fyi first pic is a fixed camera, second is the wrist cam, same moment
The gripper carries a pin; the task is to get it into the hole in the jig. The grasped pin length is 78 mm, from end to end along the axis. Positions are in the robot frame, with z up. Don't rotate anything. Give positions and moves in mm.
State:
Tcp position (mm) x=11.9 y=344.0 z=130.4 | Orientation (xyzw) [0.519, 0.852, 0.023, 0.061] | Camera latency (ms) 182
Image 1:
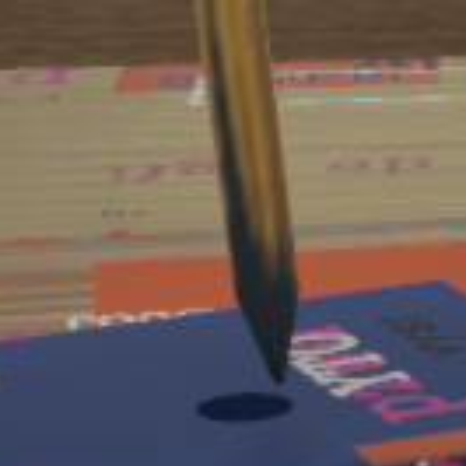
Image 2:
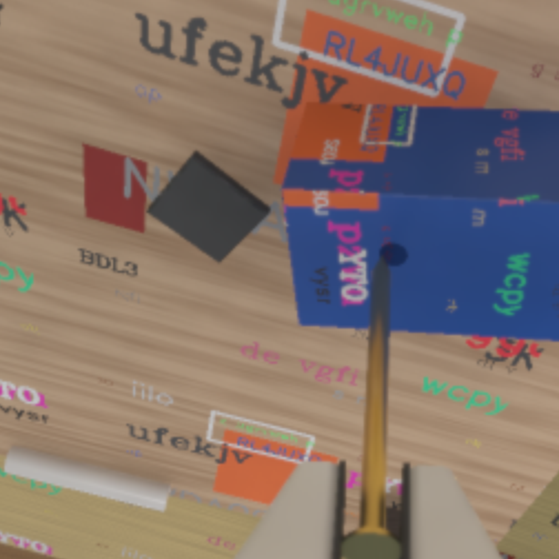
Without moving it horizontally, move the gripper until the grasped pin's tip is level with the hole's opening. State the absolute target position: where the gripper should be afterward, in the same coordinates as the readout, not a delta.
x=11.9 y=344.0 z=129.0
